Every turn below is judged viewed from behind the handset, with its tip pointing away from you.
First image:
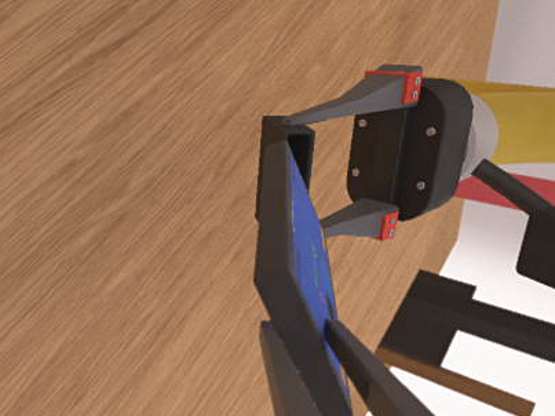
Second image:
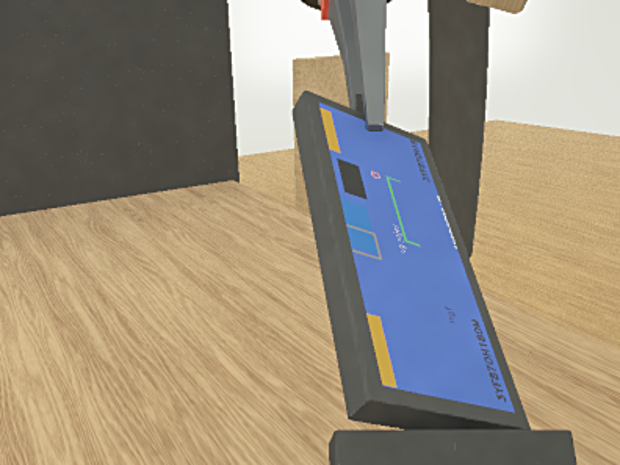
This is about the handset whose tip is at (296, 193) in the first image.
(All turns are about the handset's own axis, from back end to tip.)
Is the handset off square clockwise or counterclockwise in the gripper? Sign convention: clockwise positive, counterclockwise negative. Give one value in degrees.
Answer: -27
